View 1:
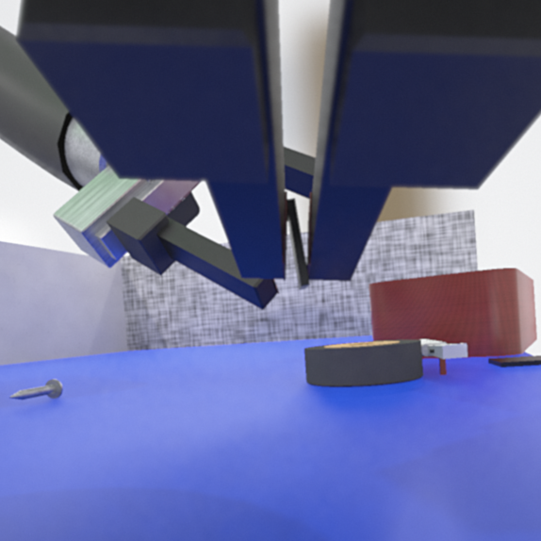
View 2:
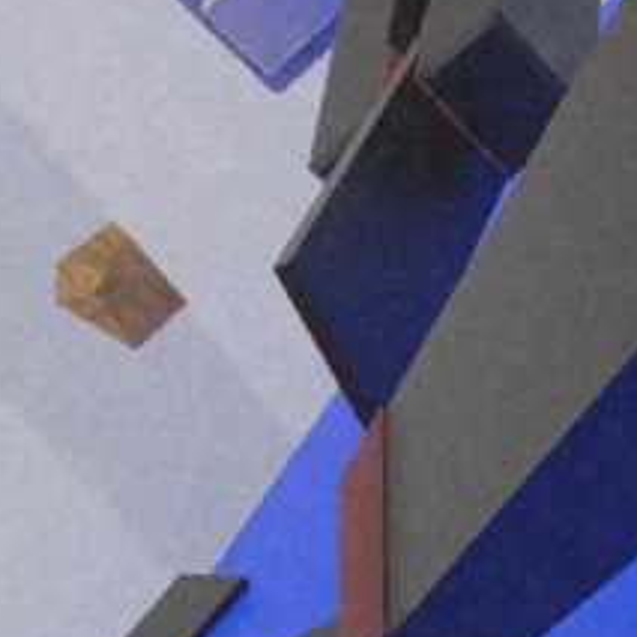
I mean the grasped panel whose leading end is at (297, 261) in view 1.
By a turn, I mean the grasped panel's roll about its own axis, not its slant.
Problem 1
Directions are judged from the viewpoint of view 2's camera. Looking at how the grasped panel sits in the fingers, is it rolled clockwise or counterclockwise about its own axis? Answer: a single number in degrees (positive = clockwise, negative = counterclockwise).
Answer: 12

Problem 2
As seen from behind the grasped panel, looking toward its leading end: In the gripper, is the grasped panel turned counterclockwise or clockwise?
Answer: Counterclockwise

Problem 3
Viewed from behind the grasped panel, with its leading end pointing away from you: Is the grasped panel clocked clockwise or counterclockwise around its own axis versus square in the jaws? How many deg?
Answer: Counterclockwise, 12 degrees
